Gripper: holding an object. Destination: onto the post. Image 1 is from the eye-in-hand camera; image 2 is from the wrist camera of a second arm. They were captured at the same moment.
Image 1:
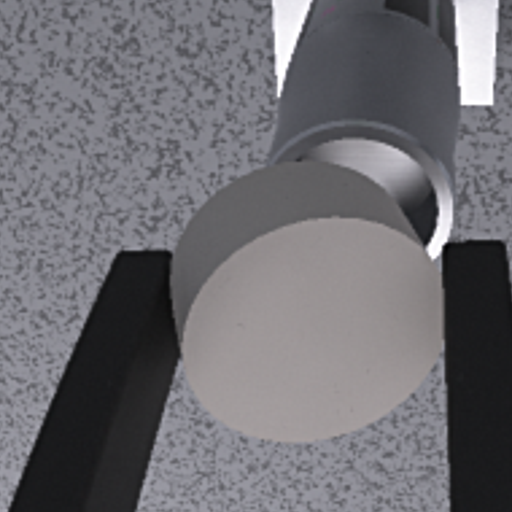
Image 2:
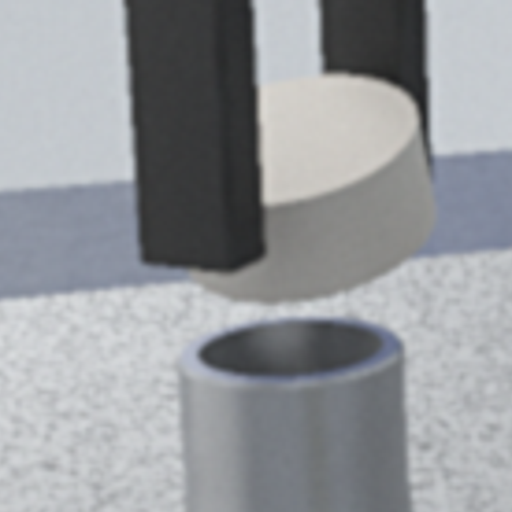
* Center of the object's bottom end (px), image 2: [311, 233]

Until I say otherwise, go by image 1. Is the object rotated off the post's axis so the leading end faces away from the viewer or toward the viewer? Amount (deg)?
Away, 5°

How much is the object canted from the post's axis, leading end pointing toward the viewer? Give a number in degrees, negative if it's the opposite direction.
-5
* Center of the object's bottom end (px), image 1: [293, 273]
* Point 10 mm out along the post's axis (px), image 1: [352, 247]

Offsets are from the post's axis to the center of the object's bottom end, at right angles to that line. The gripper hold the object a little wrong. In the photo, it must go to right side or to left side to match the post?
Right side

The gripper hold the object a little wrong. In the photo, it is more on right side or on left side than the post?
Left side
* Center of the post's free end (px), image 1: [356, 212]

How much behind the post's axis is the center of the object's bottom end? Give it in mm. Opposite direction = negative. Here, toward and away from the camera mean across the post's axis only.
3.0

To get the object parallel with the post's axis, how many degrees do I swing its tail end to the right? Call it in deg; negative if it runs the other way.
-18

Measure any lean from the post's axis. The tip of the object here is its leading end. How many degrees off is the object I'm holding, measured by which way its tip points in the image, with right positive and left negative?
-18°
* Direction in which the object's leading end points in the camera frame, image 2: [0.10, 0.86, 0.50]
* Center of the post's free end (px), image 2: [291, 347]
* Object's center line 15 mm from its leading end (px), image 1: [316, 331]
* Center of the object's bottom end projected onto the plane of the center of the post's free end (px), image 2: [315, 330]
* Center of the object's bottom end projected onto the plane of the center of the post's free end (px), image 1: [304, 219]
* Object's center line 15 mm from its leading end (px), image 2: [290, 147]

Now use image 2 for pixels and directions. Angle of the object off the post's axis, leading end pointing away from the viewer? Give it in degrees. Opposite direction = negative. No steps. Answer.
17

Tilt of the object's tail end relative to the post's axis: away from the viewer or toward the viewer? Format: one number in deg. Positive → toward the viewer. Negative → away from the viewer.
17
